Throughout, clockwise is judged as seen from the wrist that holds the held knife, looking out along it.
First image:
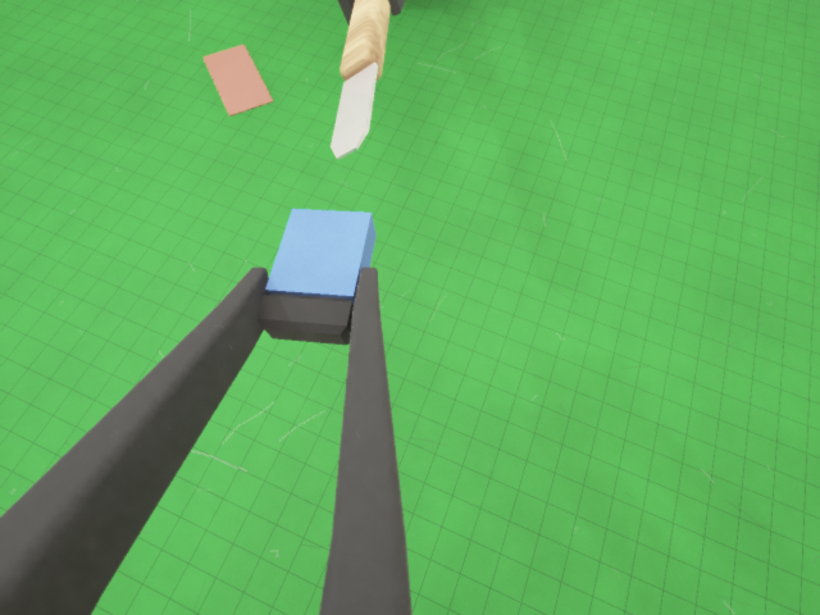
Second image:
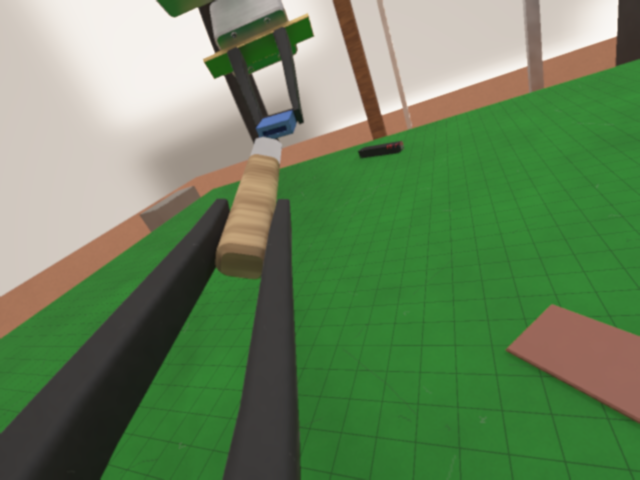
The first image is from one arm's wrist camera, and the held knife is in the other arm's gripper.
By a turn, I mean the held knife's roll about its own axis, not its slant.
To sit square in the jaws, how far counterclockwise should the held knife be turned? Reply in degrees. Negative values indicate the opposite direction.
13

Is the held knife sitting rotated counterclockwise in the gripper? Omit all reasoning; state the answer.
No
